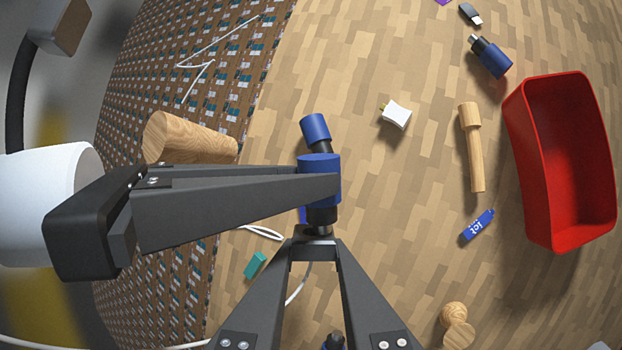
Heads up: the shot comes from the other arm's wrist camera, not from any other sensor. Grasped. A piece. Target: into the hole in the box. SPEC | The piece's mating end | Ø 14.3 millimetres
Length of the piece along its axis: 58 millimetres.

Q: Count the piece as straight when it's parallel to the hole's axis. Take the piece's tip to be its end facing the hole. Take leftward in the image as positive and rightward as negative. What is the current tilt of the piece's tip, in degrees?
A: -3°
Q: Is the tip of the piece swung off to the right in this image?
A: Yes.
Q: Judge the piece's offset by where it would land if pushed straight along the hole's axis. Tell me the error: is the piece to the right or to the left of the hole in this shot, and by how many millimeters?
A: To the right, 8 millimeters
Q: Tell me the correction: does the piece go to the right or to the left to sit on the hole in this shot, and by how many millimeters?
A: To the left, 8 millimeters
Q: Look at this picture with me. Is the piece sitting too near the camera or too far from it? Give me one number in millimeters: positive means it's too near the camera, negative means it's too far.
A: +6 mm
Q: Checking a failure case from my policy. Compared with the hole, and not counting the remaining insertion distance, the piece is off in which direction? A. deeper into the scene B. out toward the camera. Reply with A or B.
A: B
